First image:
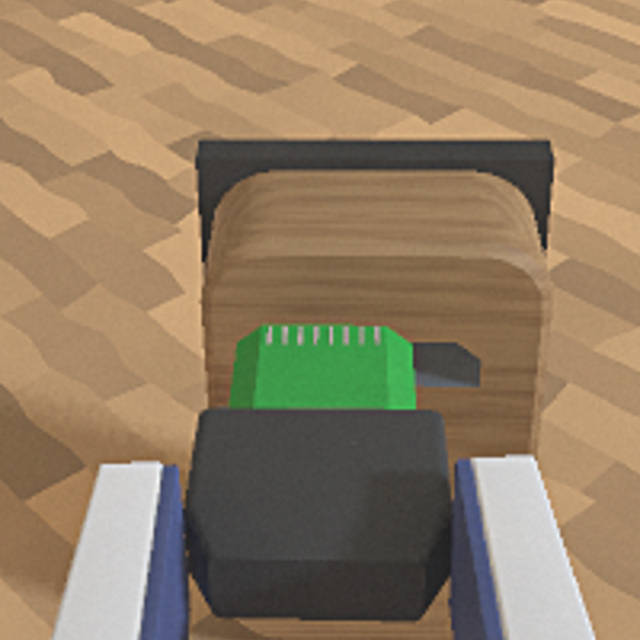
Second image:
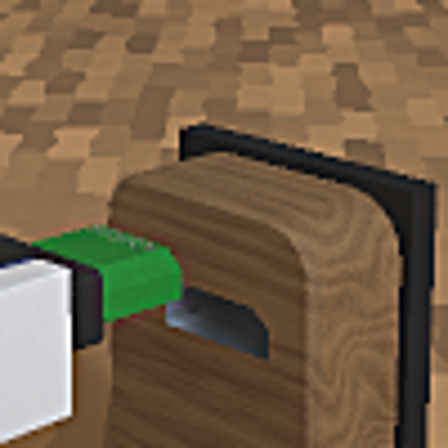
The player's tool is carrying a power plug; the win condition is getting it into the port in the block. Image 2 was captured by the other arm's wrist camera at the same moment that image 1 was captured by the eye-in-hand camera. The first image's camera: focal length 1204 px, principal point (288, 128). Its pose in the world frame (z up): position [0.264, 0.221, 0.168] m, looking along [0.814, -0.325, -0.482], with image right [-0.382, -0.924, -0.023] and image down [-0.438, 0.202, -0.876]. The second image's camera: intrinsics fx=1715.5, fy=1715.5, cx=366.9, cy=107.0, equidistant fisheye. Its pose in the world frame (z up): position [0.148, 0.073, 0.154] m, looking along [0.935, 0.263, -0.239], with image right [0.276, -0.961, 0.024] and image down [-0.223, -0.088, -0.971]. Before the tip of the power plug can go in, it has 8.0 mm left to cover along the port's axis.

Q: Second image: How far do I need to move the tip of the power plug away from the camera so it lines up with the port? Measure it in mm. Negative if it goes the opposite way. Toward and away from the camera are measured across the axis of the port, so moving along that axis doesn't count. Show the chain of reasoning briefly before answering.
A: The second image: tip at (133, 257), port at (215, 318)
The first image: tip at (324, 346), port at (396, 364)
Let g be the gap along the axis, d the offset away from the second image's camera, and s the offset downward in the second image
s ≈ -12.8 mm
In the second image it looks 8.7 mm out along the axis: 0.76 g + 0.65 d + 0.02 s = 8.7
In the first image it looks -9.1 mm across the axis (right is positive): -0.92 d + 0.38 s = -9.1
Solving: g = 7.8 mm, d = 4.6 mm
Answer: -4.6
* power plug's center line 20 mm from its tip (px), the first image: (320, 460)
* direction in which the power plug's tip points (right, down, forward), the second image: [0.66, -0.16, 0.73]
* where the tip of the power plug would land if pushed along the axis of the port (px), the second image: (171, 246)
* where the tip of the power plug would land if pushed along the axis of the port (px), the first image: (325, 308)
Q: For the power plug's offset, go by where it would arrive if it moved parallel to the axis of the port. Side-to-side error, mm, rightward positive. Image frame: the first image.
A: -9.5 mm
